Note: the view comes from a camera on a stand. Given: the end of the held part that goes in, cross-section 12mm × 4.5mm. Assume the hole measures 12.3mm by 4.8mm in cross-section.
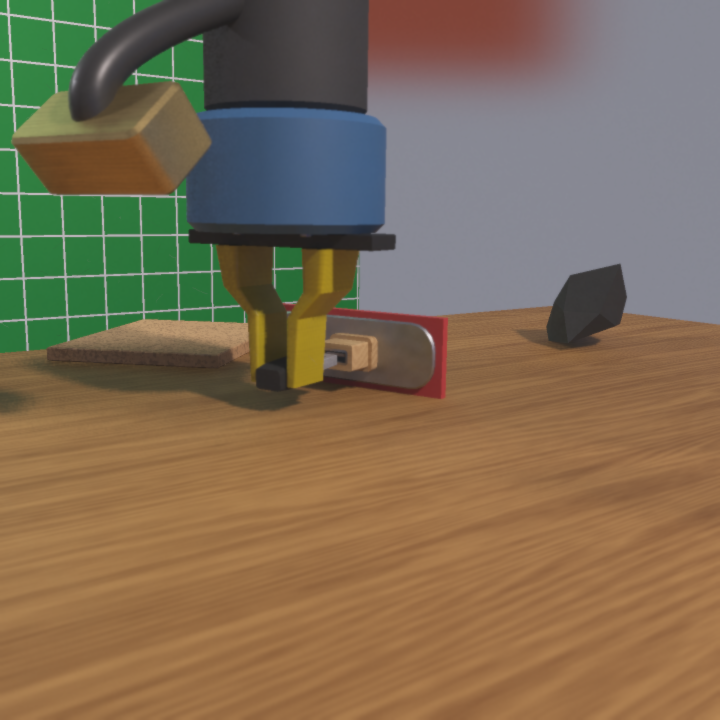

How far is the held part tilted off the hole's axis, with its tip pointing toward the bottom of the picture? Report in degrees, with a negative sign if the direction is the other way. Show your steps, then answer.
Tip at (325, 358)
30 mm back along its center line: (284, 373)
If it were straight, that would be at (283, 368)
The difference has a component of 5.2 px toward the bottom of the picture
At about 2.43 px/mm, that's 5.2 / 2.43 = 2.1 mm
Its tail end leans asin(2.1 / 30) = 4° that way, so its tip points toward the top of the picture
Final answer: -4

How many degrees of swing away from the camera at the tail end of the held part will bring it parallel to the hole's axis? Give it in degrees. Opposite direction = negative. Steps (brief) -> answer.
If it were straight, the held part would be seen about 36° from end-on
It's seen about 38° from end-on
Its tail end leans 38 - 36 = 2° further from the camera, so its tip points nearer to the camera
Final answer: -2

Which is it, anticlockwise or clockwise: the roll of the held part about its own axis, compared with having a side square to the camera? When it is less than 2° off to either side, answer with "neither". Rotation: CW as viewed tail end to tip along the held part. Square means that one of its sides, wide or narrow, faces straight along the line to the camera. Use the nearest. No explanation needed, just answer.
Clockwise

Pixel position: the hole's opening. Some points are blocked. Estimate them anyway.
(334, 356)

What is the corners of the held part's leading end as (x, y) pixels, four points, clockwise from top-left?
(314, 352), (337, 354), (337, 364), (315, 361)

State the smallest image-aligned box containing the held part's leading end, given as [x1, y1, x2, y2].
[314, 352, 337, 364]

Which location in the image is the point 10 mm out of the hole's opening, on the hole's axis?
(321, 359)

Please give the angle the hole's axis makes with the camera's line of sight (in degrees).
36

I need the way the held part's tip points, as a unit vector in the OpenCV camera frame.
[0.54, -0.21, 0.81]

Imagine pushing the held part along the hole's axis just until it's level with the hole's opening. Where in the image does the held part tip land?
(334, 356)
